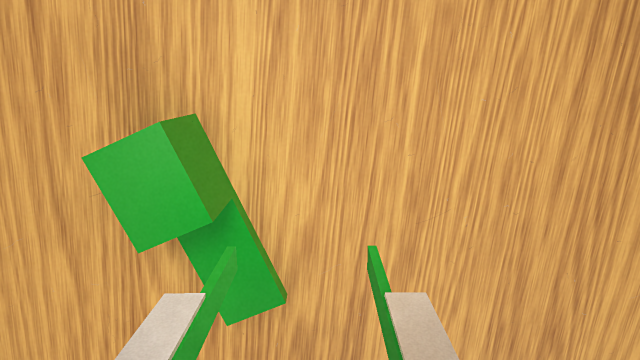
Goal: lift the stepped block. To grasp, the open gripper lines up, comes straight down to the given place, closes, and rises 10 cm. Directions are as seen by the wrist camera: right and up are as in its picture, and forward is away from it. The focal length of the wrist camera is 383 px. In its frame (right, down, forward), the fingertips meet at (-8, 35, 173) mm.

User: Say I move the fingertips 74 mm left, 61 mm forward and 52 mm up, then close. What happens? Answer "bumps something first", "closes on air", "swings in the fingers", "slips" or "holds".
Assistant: bumps something first

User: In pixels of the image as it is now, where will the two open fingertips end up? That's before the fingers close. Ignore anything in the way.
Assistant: (138, 153) and (234, 152)

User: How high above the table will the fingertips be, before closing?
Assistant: 20 mm

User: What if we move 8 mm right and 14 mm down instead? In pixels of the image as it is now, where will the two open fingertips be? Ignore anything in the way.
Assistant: (254, 289) and (384, 288)

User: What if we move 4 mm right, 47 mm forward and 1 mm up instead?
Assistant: (261, 239) and (364, 238)

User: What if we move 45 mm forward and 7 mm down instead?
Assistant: (254, 253) and (357, 253)
